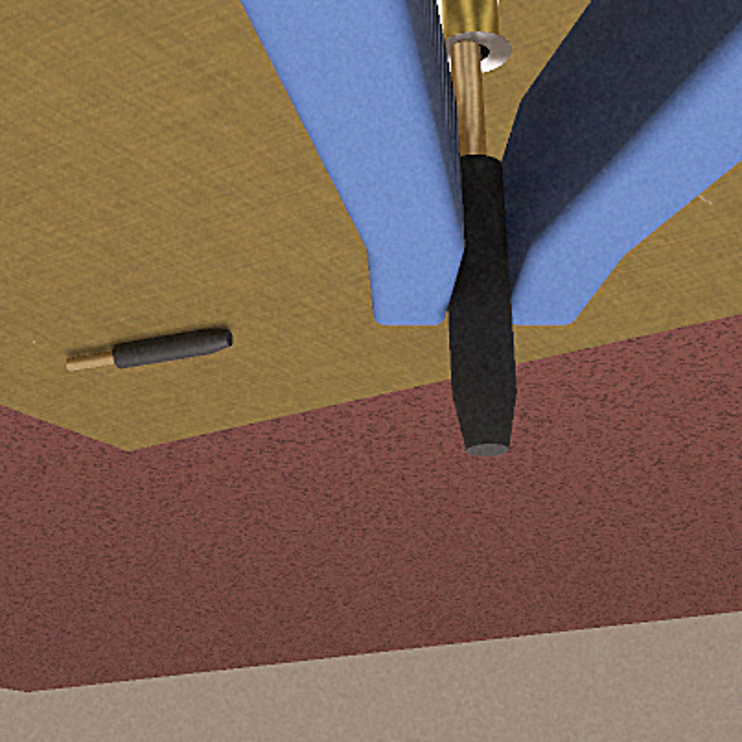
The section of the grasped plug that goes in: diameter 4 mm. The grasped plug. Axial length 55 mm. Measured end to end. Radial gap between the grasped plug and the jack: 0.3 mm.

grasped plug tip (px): (464, 45)
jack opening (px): (472, 53)
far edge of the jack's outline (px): (472, 62)
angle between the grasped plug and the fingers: 90 deg
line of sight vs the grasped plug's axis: 58 deg
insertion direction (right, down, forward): [0.00, -0.94, 0.35]
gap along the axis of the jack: 0.2 mm
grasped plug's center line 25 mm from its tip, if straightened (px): (474, 219)
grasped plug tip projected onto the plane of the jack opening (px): (464, 44)
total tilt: 0 deg
